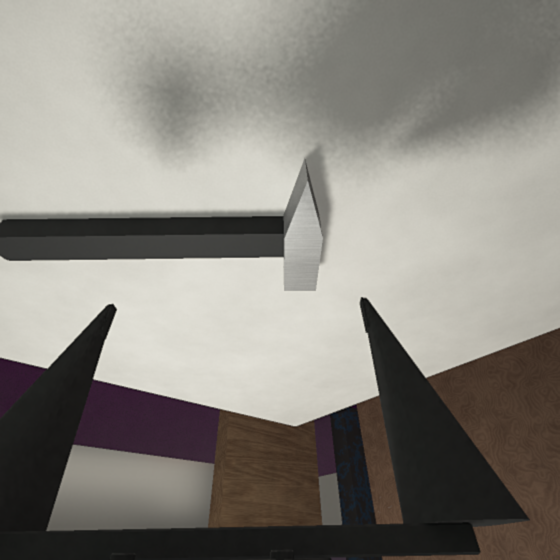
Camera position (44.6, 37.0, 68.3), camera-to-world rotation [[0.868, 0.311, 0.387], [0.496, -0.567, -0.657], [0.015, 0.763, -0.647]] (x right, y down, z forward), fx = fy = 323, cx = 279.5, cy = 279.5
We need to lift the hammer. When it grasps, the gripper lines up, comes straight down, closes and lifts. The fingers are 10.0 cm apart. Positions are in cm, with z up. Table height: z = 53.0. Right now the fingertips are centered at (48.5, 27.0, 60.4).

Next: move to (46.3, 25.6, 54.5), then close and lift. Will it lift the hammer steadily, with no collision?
No.

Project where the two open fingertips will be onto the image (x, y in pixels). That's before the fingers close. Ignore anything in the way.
(101, 215) and (290, 210)

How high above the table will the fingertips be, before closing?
1.5 cm
